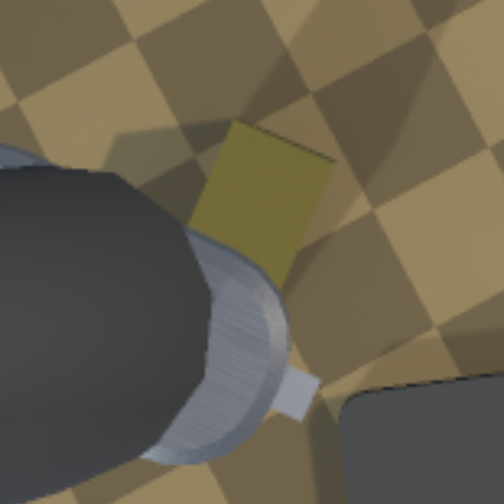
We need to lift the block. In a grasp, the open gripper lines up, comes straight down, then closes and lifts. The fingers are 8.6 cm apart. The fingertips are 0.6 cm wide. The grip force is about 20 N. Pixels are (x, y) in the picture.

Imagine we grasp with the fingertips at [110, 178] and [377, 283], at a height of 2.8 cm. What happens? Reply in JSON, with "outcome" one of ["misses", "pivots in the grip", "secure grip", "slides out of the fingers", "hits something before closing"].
{"outcome": "secure grip"}
